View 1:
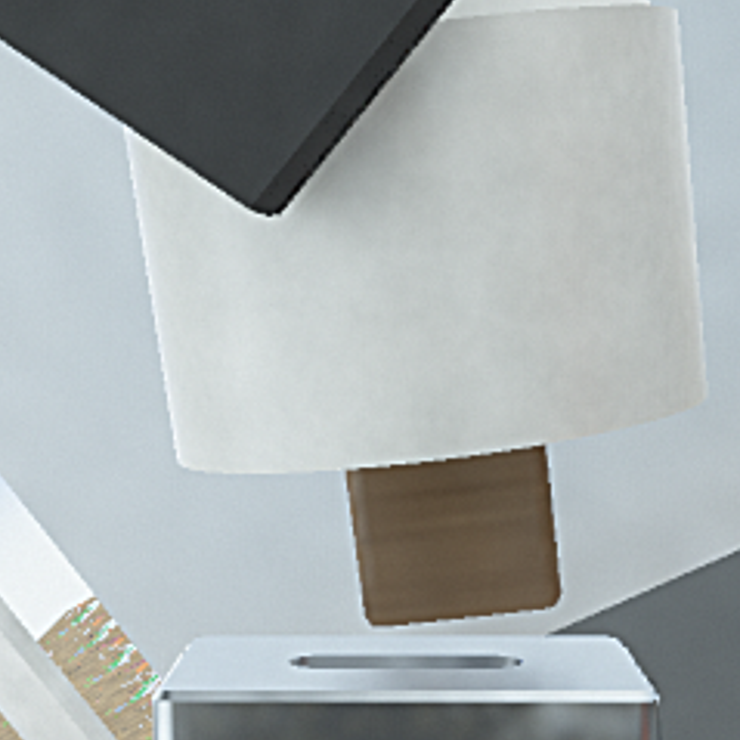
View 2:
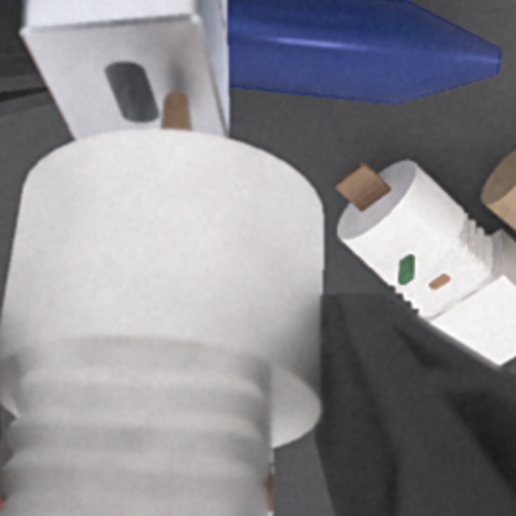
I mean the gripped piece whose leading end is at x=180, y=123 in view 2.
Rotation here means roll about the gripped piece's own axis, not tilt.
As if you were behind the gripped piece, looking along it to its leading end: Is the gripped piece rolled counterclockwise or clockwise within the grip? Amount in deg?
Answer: 6.1° counterclockwise

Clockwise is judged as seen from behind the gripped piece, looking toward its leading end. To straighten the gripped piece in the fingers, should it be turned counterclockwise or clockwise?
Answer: Clockwise
